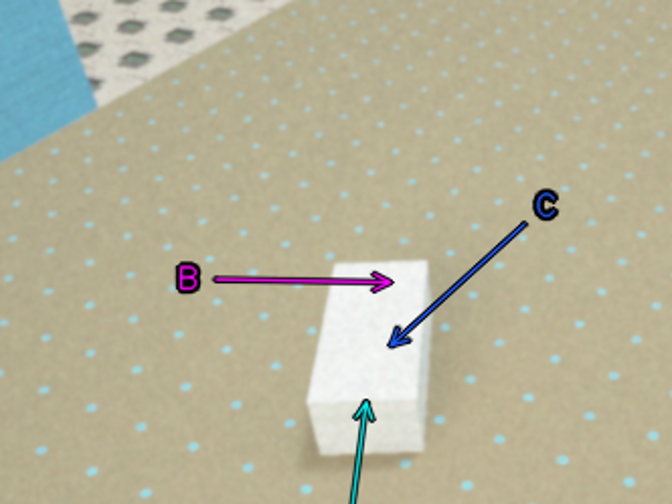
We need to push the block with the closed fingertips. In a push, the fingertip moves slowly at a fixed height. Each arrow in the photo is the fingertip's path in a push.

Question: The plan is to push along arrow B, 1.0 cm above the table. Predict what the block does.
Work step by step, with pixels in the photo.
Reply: The push goes from (215, 279) to (390, 282).
In the photo, it goes mostly right.
The center of mass is at (376, 352). Projected to the push's height, it's at (375, 342).
The push's line passes above the center of mass.
Pushing right, above the center of mass, turns it clockwise.
Answer: It slides, and turns clockwise by about 30° (seen from above).
